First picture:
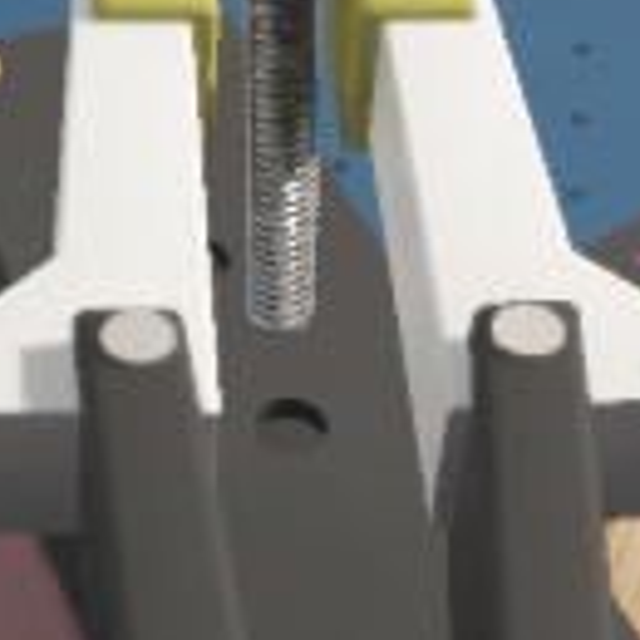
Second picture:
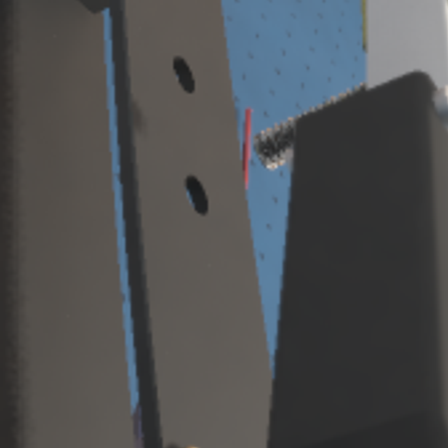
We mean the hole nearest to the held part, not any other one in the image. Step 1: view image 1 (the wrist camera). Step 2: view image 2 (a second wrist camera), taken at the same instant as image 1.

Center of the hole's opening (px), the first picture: (289, 425)
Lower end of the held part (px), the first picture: (280, 312)
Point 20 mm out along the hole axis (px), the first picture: (305, 263)
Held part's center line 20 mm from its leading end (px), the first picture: (281, 128)
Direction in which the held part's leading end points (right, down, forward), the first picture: [0.04, 0.88, 0.48]
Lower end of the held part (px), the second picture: (262, 152)
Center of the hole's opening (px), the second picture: (196, 194)
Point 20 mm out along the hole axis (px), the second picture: (312, 150)
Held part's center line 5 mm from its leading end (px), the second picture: (290, 139)
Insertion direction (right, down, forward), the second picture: [-0.89, 0.39, 0.22]
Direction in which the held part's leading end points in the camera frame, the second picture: [-0.86, 0.46, 0.21]
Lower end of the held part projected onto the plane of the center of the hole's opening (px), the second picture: (193, 179)
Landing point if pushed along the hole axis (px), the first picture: (271, 408)
